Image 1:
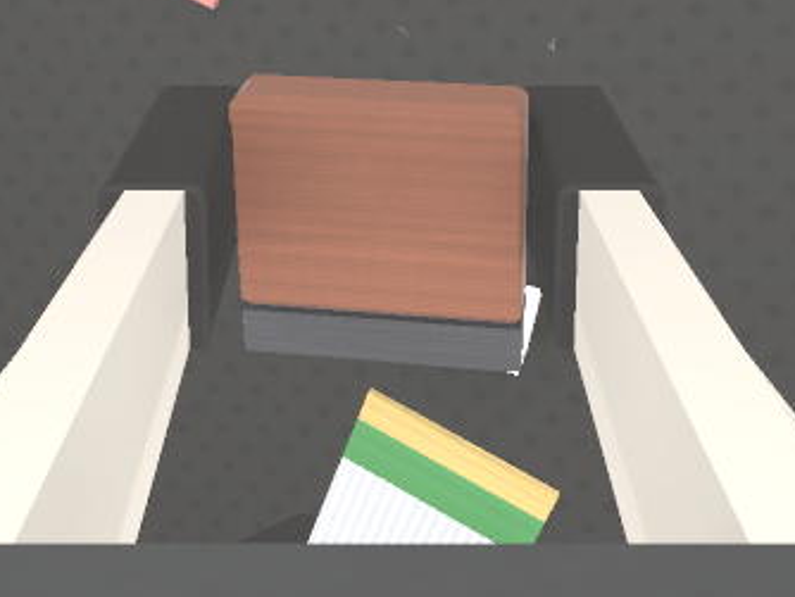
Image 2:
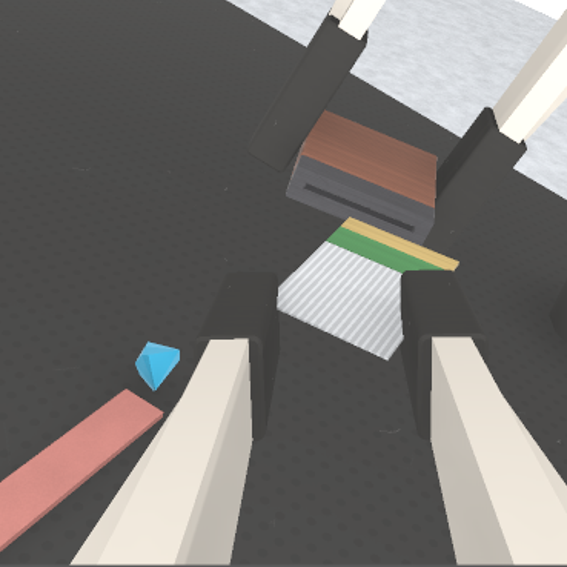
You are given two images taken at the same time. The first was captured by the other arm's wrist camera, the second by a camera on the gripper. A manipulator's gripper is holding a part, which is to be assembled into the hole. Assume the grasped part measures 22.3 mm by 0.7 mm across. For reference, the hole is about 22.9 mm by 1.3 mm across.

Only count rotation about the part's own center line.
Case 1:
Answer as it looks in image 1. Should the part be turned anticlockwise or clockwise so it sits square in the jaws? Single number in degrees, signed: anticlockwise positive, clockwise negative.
-11
